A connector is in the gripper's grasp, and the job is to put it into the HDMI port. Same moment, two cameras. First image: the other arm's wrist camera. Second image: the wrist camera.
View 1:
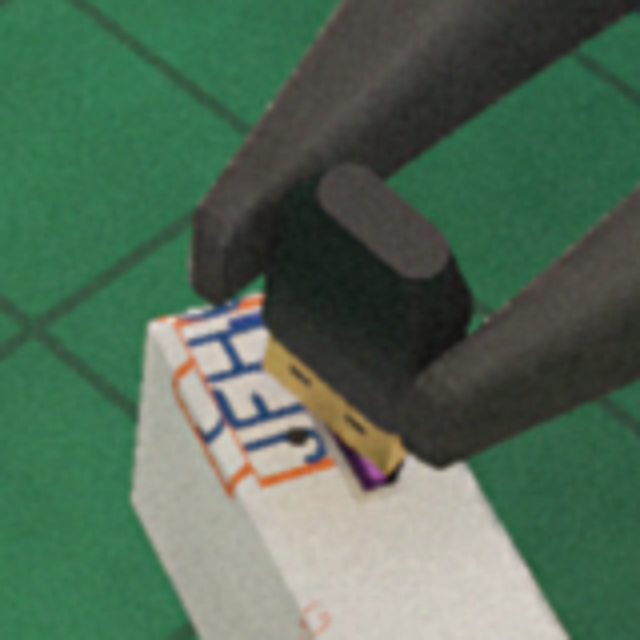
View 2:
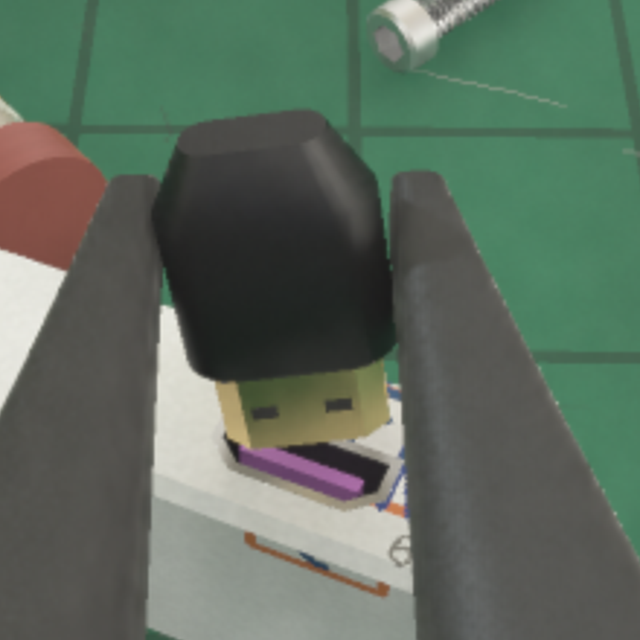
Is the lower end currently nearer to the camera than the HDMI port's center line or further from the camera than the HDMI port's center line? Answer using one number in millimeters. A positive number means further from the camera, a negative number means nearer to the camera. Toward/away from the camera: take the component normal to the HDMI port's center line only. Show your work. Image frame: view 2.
View 2: lower end at (308, 427), HDMI port at (301, 459)
View 1: lower end at (341, 405), HDMI port at (353, 421)
Let g be the gap along the axis, d the offset away from view 2's camera, and s the offset to the right in view 2
s ≈ 0.6 mm
In view 2 it looks 2.7 mm out along the axis: 0.56 g + 0.83 d = 2.7
In view 1 it looks 1.1 mm out along the axis: 0.64 g - 0.64 d + 0.42 s = 1.1
Solving: g = 2.7 mm, d = 1.4 mm
So: 1.4

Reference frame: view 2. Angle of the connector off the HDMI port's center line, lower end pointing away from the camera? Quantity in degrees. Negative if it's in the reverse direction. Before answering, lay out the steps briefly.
Lower end at (308, 427)
30 mm back along its center line: (251, 137)
If it were straight, that would be at (311, 184)
The difference has a component of 55.4 px further from the camera
At about 9.76 px/mm, that's 55.4 / 9.76 = 5.7 mm
Its back end leans asin(5.7 / 30) = 11° that way, so its lower end points nearer to the camera
So: -11

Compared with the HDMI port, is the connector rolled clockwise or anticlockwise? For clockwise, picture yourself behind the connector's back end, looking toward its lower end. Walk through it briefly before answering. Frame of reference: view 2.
Across its lower end, its midline runs from (228, 435) to (390, 418)
Matched to the HDMI port, that would run from (236, 412) to (384, 443)
So it's rolled about 24° anticlockwise
So: Anticlockwise

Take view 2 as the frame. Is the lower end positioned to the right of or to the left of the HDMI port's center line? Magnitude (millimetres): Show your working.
Lower end at (308, 427), HDMI port at (301, 459)
Gap along the axis ≈ 2.7 mm
Pushed straight in, it lands at (308, 445)
Its miss has a component of 7.2 px to the right
Scale that way ≈ 11.55 px/mm
Offset = 7.2 / 11.55 = 0.6 mm
So: Right, 0.6 mm

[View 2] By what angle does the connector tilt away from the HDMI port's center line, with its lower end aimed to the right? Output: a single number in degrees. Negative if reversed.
8

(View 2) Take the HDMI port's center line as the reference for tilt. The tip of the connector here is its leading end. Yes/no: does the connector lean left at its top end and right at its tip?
yes
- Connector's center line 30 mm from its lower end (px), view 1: (383, 223)
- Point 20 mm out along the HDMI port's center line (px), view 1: (386, 257)
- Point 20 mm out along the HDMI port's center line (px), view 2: (301, 312)
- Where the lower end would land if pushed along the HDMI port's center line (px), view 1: (337, 426)

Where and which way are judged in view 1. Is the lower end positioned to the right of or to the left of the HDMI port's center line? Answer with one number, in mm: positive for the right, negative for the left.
-1.3

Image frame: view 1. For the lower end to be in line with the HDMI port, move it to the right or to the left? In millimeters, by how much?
Right, 1.3 mm

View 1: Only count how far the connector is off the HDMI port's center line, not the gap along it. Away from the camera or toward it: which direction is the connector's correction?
Away from the camera.
